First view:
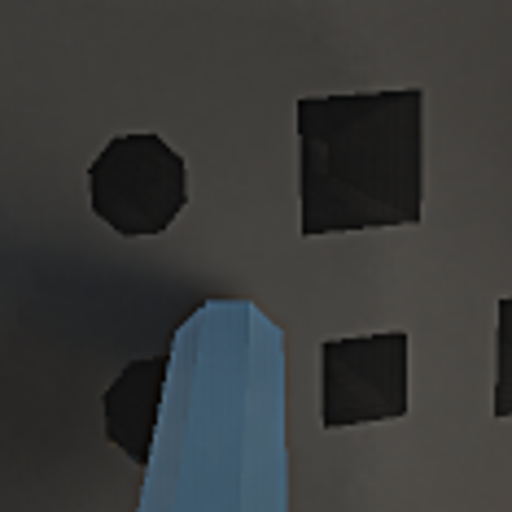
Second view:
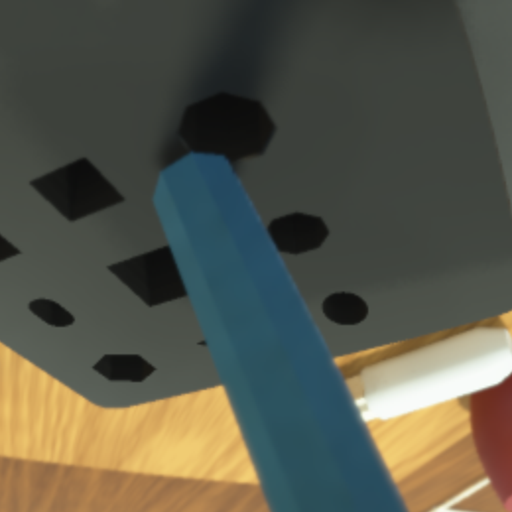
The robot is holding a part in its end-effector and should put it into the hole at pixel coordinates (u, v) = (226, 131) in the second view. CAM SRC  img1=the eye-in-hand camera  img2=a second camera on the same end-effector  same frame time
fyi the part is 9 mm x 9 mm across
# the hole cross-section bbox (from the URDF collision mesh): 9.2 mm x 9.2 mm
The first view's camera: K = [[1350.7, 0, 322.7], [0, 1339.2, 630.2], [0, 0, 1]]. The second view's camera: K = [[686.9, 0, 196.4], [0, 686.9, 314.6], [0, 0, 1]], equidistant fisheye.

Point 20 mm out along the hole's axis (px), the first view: (227, 498)
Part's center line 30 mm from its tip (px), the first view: (217, 498)
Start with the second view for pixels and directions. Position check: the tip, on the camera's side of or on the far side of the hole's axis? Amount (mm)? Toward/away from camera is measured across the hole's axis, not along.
Far side, 7.0 mm
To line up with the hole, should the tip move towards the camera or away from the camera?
Towards
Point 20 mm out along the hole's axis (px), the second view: (230, 291)
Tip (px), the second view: (195, 188)
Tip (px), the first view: (230, 354)
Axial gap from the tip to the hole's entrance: 1.6 mm
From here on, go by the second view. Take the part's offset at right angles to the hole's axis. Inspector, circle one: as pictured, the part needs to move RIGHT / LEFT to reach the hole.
Right
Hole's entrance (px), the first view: (159, 411)
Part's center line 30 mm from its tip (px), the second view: (296, 412)
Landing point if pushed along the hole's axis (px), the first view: (224, 349)
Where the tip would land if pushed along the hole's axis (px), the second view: (195, 178)
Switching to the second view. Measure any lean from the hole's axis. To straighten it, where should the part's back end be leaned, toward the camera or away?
It should be leaned away from the camera.
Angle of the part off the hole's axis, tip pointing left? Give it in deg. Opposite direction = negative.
16
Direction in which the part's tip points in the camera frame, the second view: [-0.27, -0.72, 0.64]
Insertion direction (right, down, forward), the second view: [0.01, -0.84, 0.54]
